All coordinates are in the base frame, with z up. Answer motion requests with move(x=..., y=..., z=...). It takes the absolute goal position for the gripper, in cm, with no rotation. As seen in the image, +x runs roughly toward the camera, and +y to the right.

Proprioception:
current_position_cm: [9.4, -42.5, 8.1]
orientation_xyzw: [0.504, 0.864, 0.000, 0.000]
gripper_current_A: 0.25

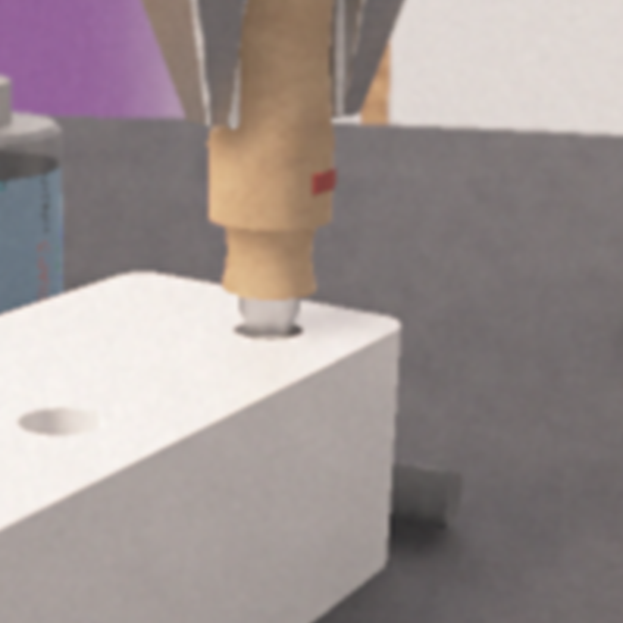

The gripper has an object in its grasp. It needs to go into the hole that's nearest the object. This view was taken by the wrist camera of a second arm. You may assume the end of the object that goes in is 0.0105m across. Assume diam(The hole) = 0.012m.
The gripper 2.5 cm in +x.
move(x=11.9, y=-42.5, z=8.1)
